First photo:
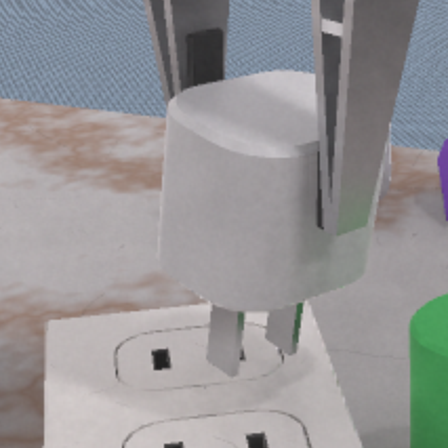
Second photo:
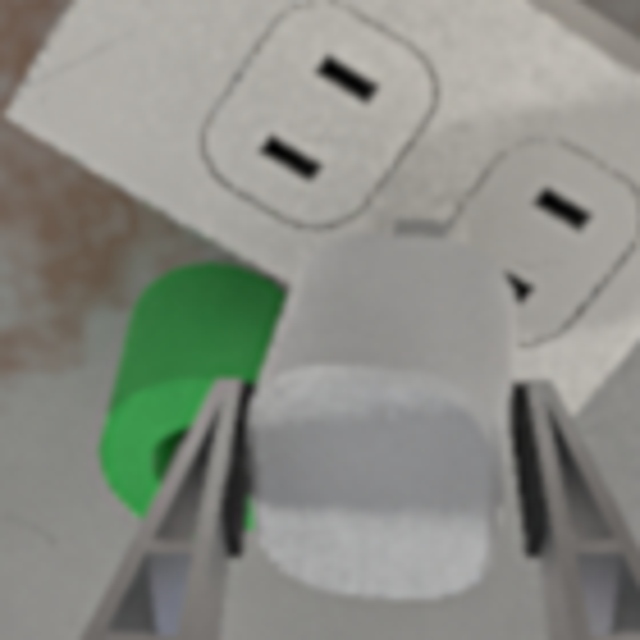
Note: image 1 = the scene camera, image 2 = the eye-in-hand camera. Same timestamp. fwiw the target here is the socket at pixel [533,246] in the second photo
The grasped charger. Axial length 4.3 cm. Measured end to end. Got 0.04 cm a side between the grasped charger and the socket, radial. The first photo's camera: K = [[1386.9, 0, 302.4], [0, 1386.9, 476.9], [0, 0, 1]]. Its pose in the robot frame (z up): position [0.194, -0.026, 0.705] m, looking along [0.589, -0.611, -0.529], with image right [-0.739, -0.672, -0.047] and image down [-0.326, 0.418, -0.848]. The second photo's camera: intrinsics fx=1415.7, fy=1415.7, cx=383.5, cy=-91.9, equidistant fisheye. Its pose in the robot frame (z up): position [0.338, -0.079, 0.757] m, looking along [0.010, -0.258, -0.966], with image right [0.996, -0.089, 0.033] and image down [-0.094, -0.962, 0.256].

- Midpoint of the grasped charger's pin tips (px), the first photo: (251, 358)
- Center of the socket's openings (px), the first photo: (198, 355)
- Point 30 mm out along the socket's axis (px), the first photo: (181, 188)
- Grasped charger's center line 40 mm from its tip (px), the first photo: (279, 126)
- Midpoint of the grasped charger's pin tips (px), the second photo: (422, 266)
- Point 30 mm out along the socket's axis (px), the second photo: (568, 374)
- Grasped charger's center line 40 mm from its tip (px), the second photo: (376, 477)
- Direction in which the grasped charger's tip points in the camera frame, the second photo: [0.14, -0.32, 0.94]
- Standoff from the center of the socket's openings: 4.4 mm
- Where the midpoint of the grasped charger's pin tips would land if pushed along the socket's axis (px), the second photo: (420, 249)
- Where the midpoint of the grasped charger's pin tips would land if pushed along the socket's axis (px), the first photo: (253, 382)

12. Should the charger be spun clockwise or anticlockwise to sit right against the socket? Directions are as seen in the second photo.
clockwise

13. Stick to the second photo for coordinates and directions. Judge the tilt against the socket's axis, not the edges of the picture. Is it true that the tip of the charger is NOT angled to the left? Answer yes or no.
yes

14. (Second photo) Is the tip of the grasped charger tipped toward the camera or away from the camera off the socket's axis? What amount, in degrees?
Toward, 2°

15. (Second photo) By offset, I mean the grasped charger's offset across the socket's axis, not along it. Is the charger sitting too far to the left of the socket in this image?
Yes

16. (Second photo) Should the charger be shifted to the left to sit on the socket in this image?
No

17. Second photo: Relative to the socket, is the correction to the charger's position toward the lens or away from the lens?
Away from the lens

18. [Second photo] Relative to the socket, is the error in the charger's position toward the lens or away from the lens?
Toward the lens

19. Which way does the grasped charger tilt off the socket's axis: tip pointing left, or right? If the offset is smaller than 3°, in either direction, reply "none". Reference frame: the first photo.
Left
